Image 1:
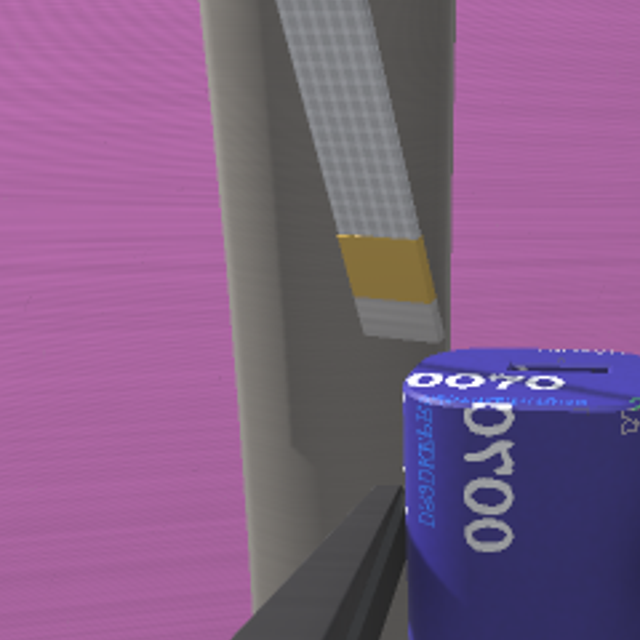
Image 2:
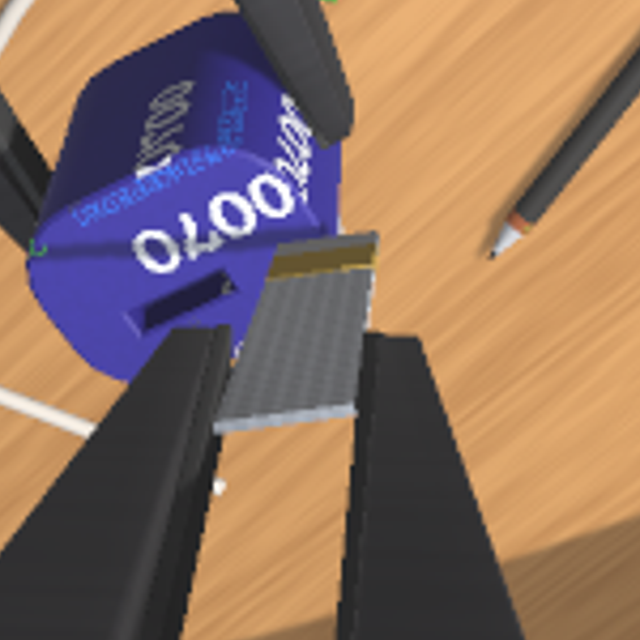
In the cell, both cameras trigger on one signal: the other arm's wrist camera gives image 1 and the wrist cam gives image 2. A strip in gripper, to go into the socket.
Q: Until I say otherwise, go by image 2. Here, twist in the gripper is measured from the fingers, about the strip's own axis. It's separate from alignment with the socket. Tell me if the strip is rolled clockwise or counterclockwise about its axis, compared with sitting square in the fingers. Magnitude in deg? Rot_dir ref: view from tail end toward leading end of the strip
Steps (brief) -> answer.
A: Across its leading end, its midline runs from (279, 251) to (378, 237)
Square in the fingers, that would run from (278, 242) to (379, 246)
So it's rolled about 10° counterclockwise
Answer: counterclockwise, 10°

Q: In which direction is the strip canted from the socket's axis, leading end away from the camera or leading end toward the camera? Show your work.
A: Leading end at (329, 244)
30 mm back along its center line: (297, 367)
If it were straight, that would be at (317, 515)
The difference has a component of 127.2 px toward the camera
At about 13.29 px/mm, that's 127.2 / 13.29 = 9.6 mm
Its tail end leans asin(9.6 / 30) = 19° that way, so its leading end points away from the camera
Answer: away

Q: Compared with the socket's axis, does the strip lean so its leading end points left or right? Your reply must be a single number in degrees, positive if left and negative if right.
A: -4

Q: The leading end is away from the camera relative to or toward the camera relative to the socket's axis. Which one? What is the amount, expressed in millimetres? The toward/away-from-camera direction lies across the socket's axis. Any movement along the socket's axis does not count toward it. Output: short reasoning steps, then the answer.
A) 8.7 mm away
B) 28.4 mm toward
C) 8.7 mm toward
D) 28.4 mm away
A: Image 2: leading end at (329, 244), socket at (180, 303)
Image 1: leading end at (404, 335), socket at (560, 367)
Let g be the gap along the axis, d the offset away from image 2's camera, and s the offset to the right in image 2
s ≈ 10.9 mm
In image 2 it looks -6.1 mm out along the axis: 0.58 g + 0.81 d - 0.06 s = -6.1
In image 1 it looks 2.7 mm out along the axis: 0.96 g + 0.21 d + 0.17 s = 2.7
Solving: g = 2.8 mm, d = -8.7 mm
Answer: C

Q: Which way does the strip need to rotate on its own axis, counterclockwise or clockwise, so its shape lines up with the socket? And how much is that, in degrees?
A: counterclockwise, 20°

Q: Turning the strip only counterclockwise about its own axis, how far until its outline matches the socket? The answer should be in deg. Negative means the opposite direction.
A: 20
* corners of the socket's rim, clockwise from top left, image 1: (512, 362), (608, 365), (608, 372), (510, 369)
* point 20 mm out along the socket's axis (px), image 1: (563, 143)
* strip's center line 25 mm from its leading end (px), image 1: (336, 60)
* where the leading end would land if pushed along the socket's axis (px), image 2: (329, 225)
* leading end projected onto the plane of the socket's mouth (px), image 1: (404, 365)

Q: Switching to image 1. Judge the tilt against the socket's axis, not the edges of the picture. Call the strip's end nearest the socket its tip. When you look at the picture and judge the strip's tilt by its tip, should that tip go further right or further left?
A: The tip should go further left.

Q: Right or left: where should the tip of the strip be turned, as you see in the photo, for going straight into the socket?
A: left
